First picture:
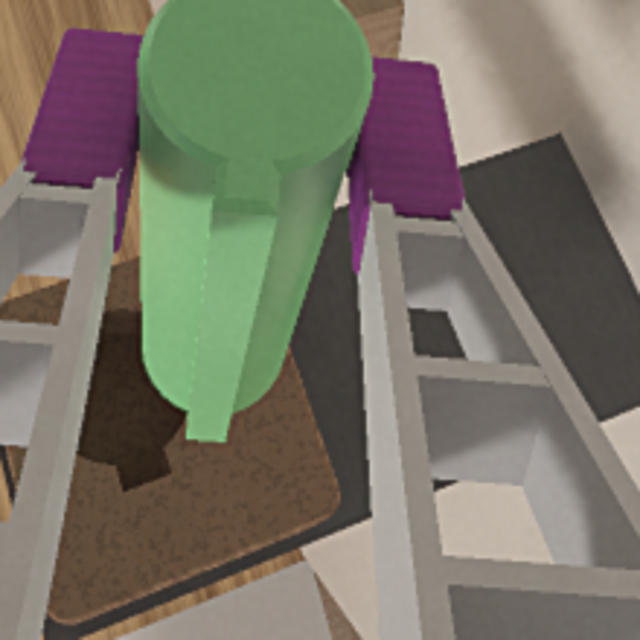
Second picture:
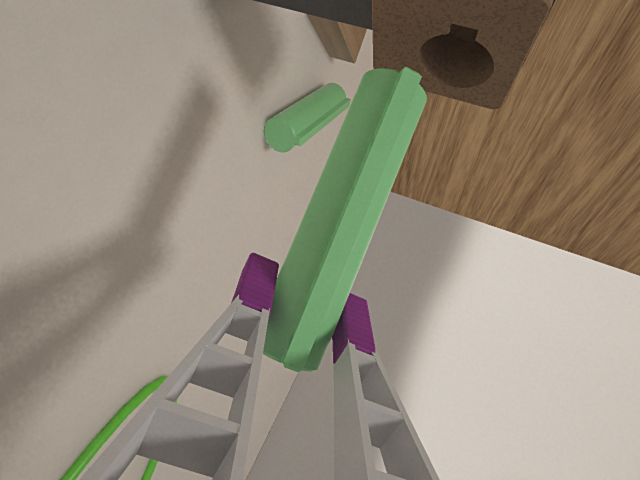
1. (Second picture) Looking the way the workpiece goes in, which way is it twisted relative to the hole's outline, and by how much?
Clockwise, 24°

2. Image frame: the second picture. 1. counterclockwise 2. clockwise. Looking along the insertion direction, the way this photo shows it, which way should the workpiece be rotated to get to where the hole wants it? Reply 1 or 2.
1

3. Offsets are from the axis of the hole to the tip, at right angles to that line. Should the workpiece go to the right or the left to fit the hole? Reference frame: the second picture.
It should go to the right.

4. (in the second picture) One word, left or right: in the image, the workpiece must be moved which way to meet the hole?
right

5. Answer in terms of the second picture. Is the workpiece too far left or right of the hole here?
left

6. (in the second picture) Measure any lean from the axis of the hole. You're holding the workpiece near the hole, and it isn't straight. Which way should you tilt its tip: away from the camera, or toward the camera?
away

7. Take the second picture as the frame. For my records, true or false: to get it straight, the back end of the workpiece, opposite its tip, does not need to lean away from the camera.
True

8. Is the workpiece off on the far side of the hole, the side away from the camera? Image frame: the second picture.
Yes

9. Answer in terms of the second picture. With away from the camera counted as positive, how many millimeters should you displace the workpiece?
-0.7 mm

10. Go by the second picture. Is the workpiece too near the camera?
No
